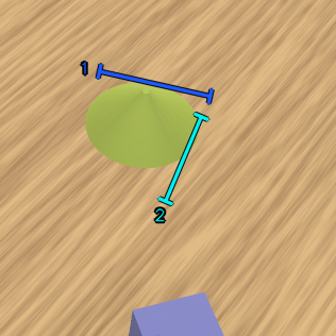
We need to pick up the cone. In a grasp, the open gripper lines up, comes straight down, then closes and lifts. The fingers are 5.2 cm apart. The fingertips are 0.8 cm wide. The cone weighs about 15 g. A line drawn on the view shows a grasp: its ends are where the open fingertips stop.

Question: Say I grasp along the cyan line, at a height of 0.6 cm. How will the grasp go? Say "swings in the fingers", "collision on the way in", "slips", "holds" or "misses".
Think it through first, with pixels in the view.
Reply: Open fingertips: (165, 201) and (201, 116)
Way in: clear.
Between the pads: nothing. They close 0.1 cm short of it.
Answer: misses
